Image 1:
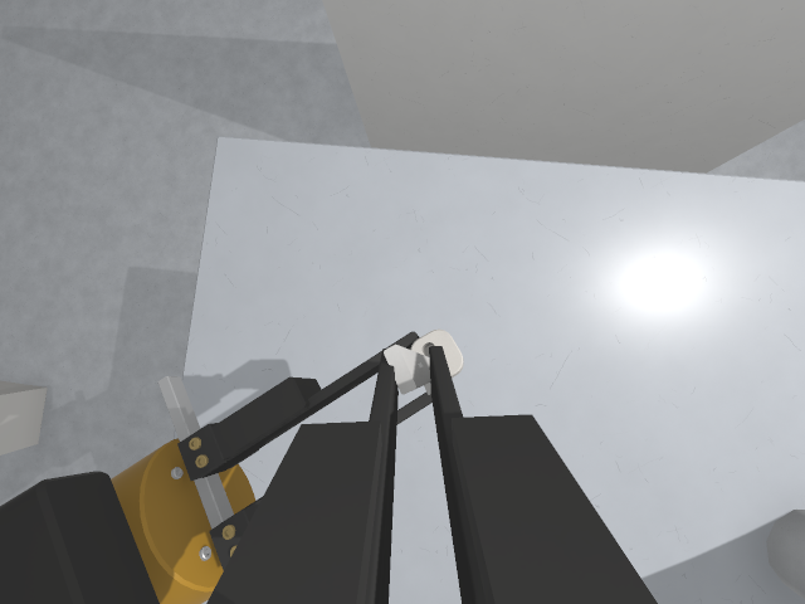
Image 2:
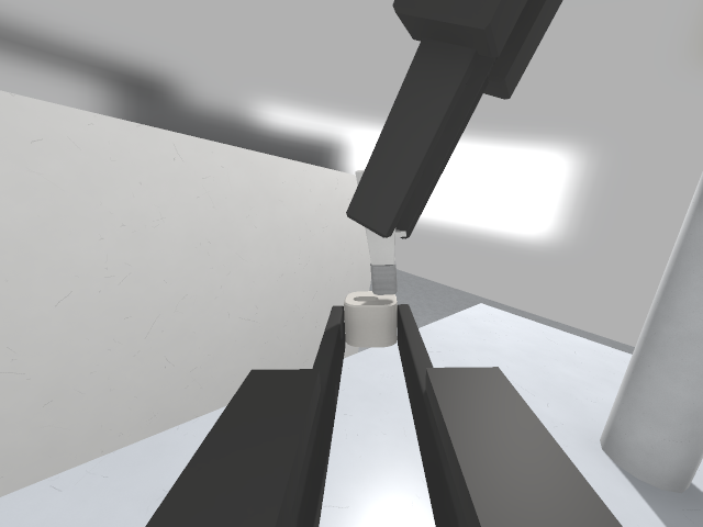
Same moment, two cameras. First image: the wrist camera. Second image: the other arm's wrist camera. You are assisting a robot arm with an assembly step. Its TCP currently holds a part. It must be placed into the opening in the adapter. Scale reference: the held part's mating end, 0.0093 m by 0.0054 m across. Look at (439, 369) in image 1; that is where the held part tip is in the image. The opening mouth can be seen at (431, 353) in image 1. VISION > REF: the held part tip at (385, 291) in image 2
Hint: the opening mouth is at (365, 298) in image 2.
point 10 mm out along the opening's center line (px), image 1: (428, 351)
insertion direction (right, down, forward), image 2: [0.04, 0.98, 0.20]
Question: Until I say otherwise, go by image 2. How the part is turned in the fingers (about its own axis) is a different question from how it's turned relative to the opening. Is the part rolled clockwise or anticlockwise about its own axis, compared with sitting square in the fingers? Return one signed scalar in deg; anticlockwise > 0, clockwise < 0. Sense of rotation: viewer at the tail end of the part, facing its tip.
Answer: +23
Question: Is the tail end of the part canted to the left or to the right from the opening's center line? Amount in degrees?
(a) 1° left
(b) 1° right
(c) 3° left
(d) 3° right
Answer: c
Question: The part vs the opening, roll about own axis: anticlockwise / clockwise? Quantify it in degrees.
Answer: 4° clockwise
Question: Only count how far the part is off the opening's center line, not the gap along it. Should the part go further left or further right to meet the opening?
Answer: left
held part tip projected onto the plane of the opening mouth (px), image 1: (440, 369)
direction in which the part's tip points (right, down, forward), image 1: [0.35, 0.17, 0.92]
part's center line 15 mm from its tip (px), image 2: (382, 254)
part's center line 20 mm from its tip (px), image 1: (425, 369)
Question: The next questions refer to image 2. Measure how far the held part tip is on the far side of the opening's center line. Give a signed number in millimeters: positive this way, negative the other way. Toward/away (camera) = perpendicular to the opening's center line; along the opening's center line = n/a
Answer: -0.3
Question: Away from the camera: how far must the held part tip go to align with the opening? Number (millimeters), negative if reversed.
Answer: +0.3
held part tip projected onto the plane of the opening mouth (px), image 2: (385, 298)
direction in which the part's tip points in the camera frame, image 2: [0.10, 0.92, 0.37]
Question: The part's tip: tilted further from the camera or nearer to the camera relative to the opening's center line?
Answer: further
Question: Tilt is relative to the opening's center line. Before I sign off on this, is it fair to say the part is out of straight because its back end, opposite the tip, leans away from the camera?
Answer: No
